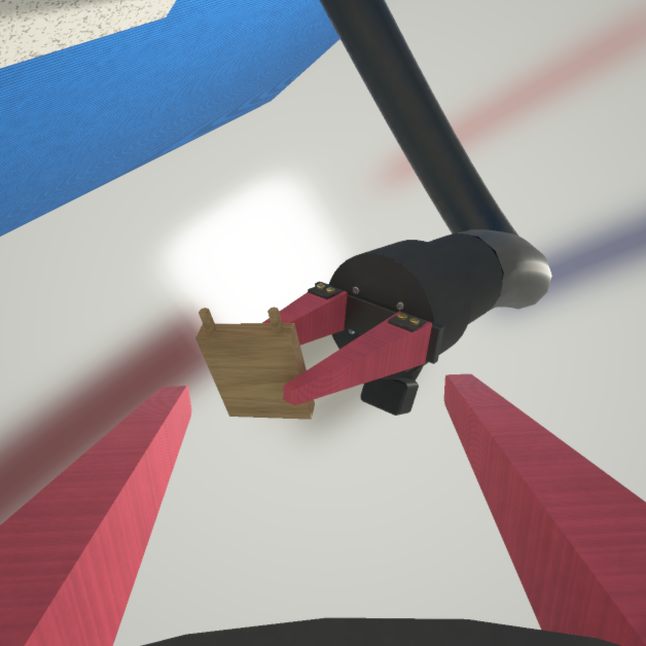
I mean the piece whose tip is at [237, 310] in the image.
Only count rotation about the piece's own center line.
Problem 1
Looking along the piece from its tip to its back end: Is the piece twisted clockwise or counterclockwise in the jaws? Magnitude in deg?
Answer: 30 degrees counterclockwise
